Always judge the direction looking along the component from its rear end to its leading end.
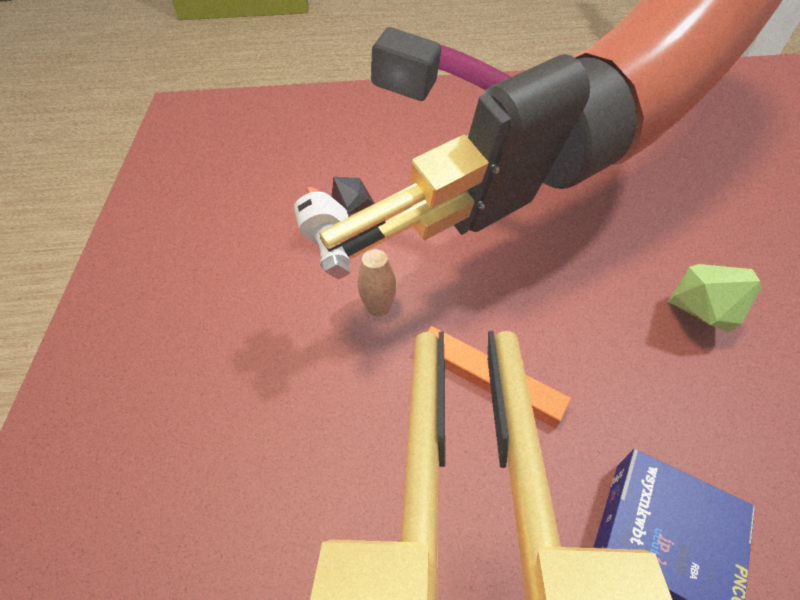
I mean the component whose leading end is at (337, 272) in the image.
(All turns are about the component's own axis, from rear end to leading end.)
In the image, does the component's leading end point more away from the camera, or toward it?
toward

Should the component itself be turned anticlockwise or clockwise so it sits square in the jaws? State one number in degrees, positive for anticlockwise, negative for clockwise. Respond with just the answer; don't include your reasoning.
29.4
